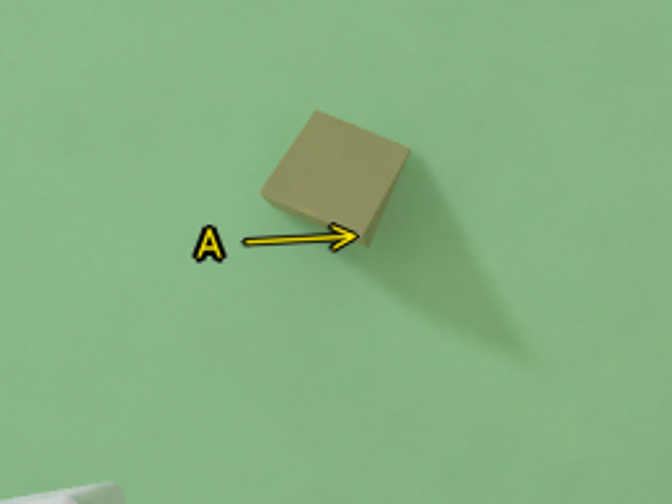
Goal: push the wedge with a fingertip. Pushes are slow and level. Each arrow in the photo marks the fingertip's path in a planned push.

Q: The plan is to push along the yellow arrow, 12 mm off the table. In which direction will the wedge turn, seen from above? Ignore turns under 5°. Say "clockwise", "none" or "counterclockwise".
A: counterclockwise
